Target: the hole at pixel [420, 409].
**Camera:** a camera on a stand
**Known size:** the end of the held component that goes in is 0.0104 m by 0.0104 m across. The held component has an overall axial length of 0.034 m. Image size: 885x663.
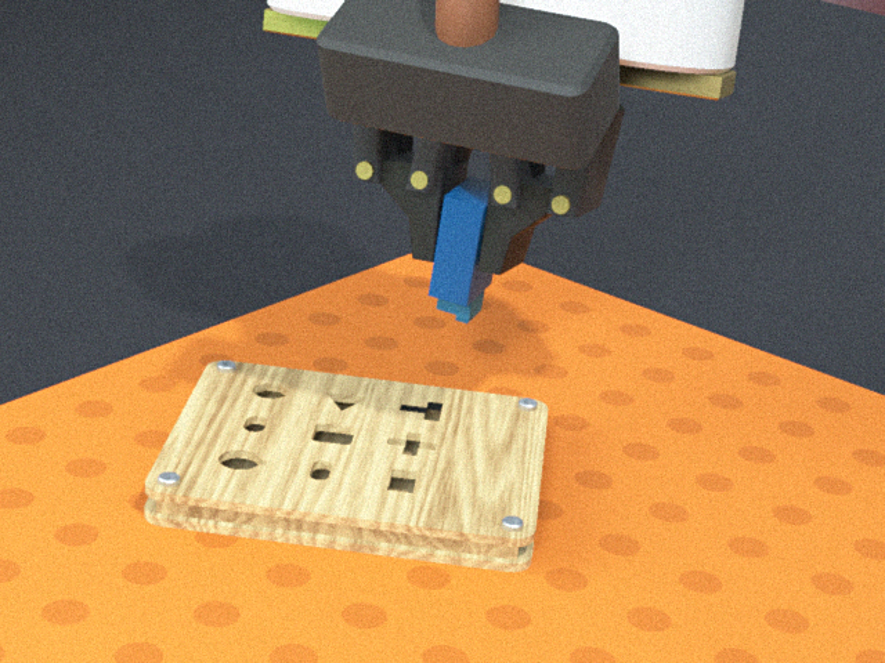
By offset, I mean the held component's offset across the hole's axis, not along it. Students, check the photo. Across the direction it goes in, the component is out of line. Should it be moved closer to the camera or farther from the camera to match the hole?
Closer

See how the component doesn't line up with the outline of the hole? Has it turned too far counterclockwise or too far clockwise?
clockwise

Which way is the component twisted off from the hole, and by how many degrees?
Clockwise, 15°

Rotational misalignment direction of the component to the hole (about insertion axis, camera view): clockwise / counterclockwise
clockwise

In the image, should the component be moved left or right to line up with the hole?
Left

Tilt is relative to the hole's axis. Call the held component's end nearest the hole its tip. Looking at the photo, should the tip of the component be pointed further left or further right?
It should be pointed further right.

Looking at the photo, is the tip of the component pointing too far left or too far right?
It's pointing too far left.
